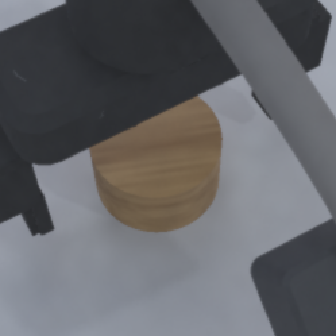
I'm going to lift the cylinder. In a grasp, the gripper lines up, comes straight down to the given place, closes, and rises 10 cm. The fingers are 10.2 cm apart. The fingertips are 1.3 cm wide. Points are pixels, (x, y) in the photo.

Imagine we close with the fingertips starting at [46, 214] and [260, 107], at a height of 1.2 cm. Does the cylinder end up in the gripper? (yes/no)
yes
